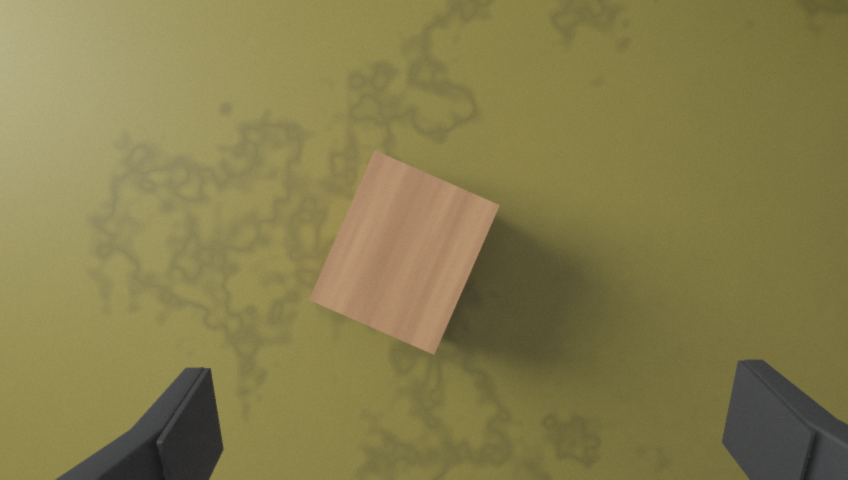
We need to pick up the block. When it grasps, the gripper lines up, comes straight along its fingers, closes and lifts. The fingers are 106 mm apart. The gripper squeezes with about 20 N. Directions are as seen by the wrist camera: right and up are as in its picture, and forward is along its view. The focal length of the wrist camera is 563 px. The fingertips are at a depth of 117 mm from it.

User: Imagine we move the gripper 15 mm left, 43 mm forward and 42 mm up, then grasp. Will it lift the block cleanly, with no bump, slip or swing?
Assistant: Yes.
